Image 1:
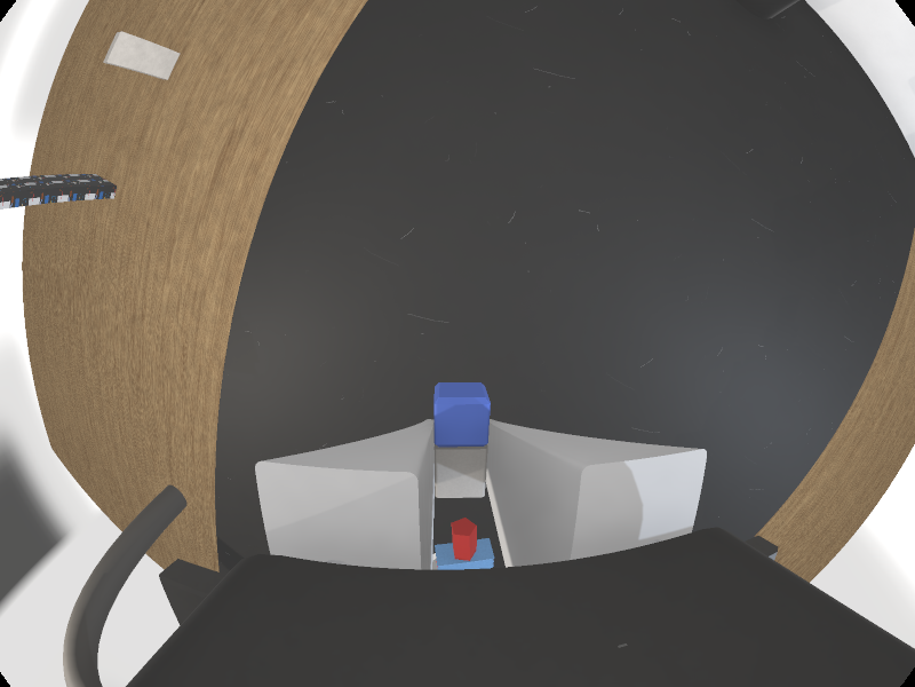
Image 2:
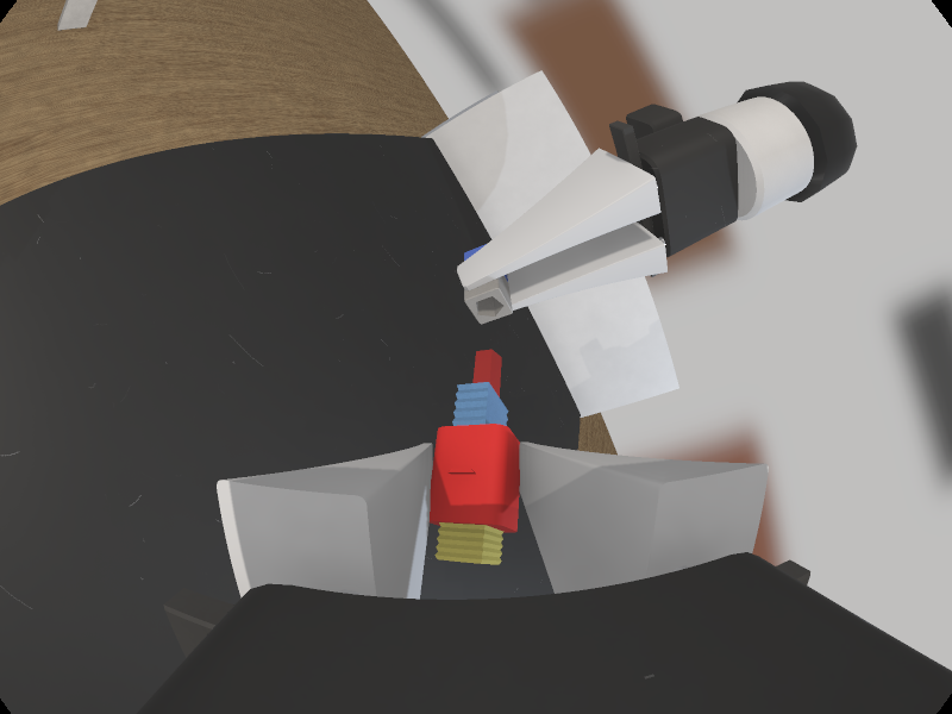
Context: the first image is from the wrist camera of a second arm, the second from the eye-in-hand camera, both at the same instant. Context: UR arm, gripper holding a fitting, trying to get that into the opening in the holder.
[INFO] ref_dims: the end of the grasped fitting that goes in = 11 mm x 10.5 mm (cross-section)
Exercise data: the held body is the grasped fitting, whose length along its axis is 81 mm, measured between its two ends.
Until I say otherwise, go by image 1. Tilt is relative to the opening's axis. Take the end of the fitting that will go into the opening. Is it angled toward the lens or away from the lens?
Toward the lens
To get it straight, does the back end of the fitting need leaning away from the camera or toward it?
Toward the camera
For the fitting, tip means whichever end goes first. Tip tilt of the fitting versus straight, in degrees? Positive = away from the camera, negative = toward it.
-9°
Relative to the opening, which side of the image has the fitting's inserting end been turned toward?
Left
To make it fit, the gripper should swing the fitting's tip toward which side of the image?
Right
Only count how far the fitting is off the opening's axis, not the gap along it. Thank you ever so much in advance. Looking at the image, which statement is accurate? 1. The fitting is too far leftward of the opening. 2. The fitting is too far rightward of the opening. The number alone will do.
2
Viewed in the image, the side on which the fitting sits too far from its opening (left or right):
Right
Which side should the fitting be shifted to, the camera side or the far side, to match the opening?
The camera side, 3.3 mm.
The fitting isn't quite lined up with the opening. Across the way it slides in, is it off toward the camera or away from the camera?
away
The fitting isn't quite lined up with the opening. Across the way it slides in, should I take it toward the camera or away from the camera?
toward
